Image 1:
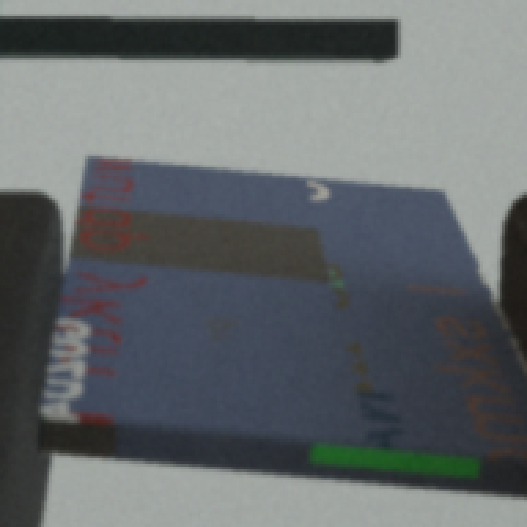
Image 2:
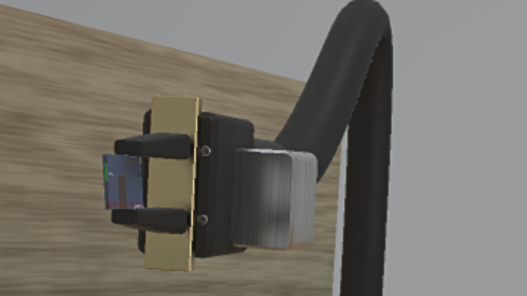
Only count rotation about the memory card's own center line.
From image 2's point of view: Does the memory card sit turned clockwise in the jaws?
no
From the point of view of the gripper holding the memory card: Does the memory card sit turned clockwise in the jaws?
yes
